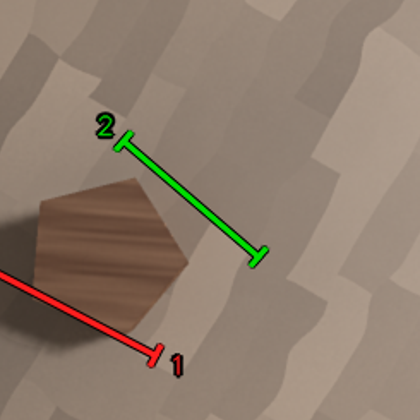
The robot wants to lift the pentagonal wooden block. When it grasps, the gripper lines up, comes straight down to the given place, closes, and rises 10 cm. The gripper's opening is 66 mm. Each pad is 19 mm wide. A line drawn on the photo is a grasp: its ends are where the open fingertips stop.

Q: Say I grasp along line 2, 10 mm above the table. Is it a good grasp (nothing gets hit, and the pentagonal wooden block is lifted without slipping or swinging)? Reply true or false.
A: false
